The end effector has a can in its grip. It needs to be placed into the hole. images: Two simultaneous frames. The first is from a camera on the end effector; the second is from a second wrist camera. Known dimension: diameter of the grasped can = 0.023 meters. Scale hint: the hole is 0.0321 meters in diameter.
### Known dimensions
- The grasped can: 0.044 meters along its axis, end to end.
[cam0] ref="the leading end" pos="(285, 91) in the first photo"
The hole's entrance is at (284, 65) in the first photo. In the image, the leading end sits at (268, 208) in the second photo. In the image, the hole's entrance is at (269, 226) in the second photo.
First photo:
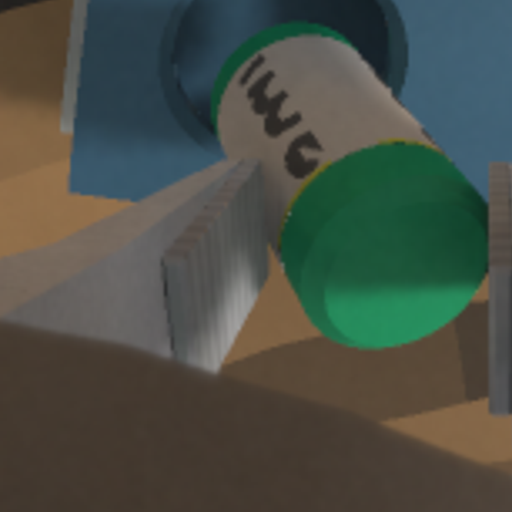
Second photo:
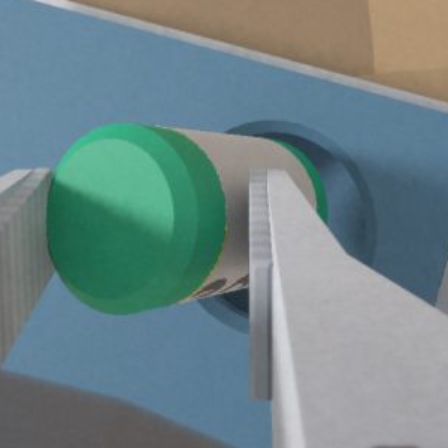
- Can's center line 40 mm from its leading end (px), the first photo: (394, 255)
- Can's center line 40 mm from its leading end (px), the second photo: (126, 216)
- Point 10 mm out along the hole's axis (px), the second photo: (254, 229)
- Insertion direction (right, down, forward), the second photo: [0.27, 0.16, 0.95]
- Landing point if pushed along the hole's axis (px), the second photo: (271, 208)
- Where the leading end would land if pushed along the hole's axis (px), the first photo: (284, 84)

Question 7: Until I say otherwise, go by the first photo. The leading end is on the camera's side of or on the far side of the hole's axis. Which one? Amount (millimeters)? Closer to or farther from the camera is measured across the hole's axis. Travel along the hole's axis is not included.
Far side, 3.0 mm

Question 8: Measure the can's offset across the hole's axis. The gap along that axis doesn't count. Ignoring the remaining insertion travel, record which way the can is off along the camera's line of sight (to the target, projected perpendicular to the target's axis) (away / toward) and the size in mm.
Away, 3.0 mm

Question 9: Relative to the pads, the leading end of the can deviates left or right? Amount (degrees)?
Left, 28°

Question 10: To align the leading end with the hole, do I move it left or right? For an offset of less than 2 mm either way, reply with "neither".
neither

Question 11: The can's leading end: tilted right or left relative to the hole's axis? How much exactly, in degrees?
Left, 12°

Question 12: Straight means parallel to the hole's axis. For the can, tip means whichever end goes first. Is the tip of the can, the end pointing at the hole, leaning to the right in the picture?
No
